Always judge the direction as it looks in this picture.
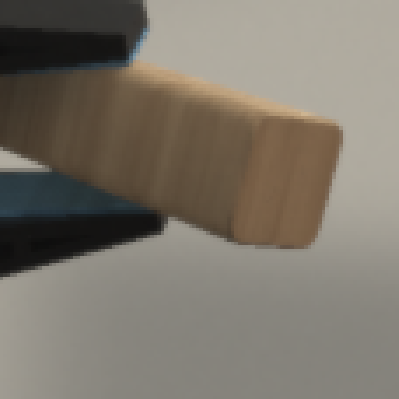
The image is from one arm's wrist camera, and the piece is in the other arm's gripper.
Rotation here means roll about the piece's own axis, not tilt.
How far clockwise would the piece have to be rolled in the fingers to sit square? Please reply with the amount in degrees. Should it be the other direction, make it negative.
-30

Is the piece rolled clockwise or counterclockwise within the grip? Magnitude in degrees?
clockwise, 30°
